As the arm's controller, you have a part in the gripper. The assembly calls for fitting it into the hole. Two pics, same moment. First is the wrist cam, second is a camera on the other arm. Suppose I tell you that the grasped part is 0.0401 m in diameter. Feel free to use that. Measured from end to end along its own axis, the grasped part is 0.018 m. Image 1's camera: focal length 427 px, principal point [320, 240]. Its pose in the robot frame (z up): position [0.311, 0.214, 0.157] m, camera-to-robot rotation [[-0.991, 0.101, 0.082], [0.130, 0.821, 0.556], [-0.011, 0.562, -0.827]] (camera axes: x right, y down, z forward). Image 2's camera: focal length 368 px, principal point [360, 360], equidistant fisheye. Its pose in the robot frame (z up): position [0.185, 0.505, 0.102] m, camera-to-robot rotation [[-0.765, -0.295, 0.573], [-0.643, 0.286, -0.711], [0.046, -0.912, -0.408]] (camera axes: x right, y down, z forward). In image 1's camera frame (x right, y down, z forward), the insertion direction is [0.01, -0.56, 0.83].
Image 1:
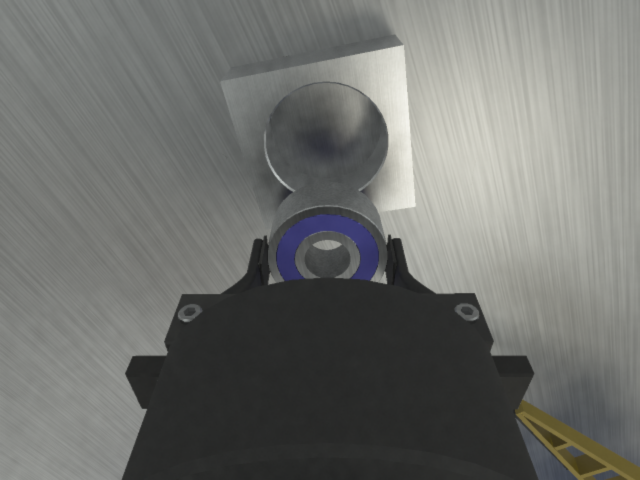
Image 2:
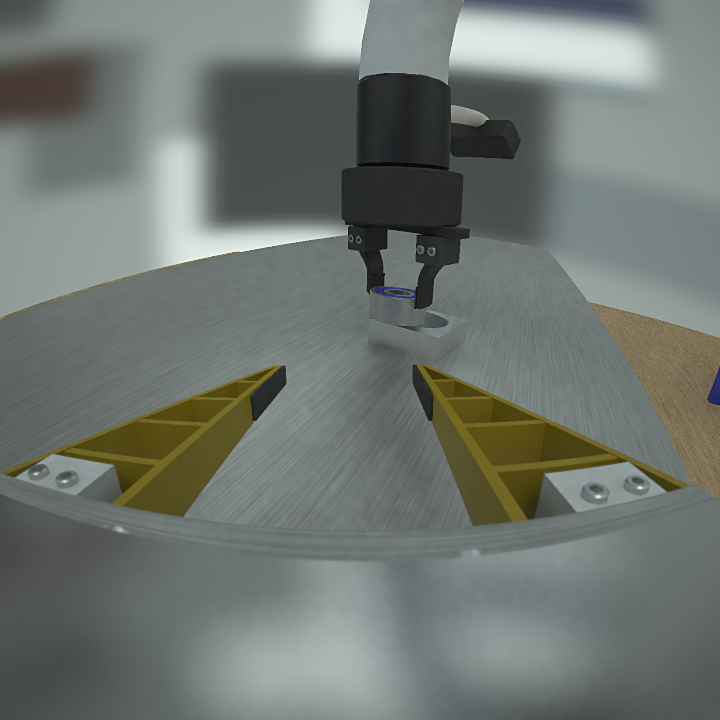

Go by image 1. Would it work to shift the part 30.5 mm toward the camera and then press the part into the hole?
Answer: No. Tilt the part's rear end 2° away from the camera, pivoting on its leading end. Then make that move, and push it straight in.
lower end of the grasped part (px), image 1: [326, 232]
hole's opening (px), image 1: [326, 146]
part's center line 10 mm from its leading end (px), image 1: [327, 247]
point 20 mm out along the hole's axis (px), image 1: [326, 171]
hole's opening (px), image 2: [421, 318]
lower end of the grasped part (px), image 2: [396, 317]
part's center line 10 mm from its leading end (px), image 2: [398, 303]
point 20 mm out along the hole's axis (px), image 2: [424, 293]
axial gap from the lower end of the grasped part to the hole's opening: 6.9 mm
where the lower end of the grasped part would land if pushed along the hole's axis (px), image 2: [395, 326]
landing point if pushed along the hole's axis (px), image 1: [326, 222]

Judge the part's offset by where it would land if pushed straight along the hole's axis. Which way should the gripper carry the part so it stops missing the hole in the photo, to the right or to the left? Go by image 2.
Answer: It should carry it to the right.

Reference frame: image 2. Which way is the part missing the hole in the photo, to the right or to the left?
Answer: It's missing it to the left.
